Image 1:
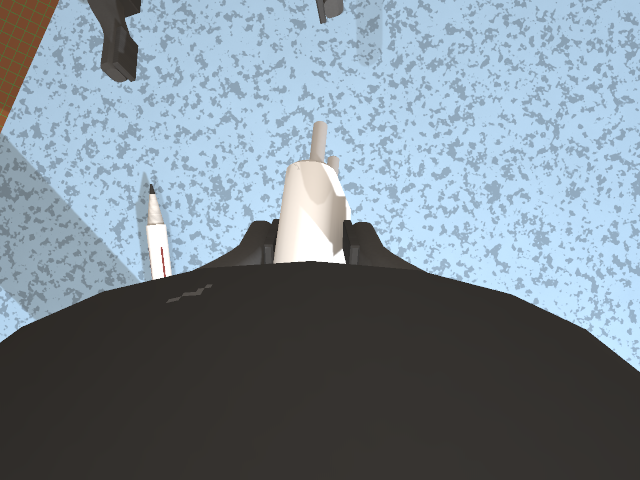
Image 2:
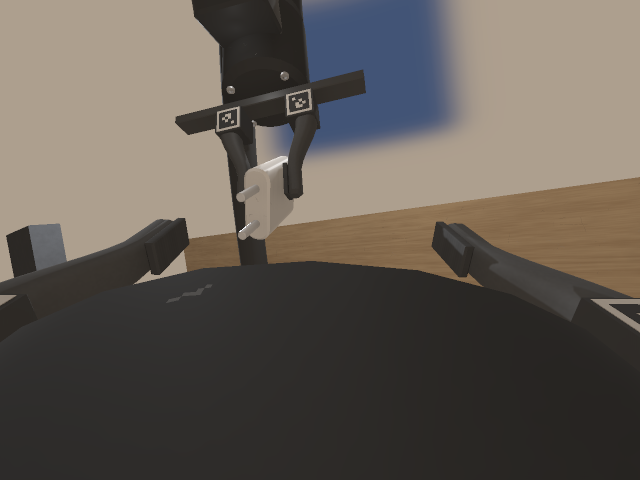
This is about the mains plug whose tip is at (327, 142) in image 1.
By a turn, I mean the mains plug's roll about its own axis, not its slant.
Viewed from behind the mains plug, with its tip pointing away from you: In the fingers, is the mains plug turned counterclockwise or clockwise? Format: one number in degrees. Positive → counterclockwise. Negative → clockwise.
17
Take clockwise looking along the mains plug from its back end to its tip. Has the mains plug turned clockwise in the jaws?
No
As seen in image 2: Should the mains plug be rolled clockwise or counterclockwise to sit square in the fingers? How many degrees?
Counterclockwise, 17 degrees
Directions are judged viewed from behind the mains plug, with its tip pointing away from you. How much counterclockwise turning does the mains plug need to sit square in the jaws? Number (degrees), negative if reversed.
-17
